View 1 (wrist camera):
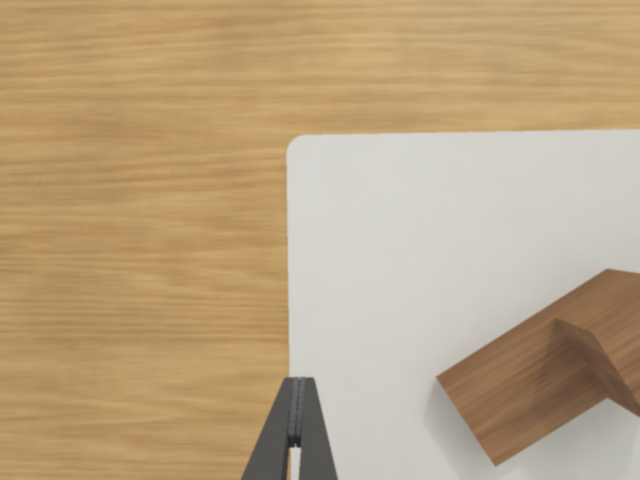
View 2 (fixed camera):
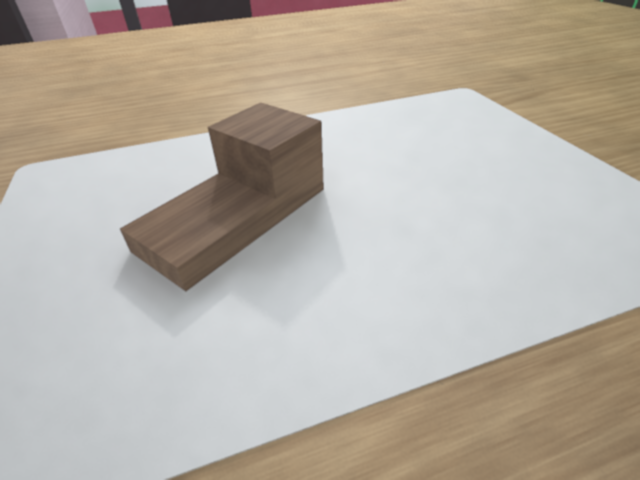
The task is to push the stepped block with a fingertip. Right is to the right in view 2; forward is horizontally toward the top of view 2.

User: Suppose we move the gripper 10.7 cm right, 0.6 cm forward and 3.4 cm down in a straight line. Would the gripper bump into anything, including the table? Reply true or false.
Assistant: false
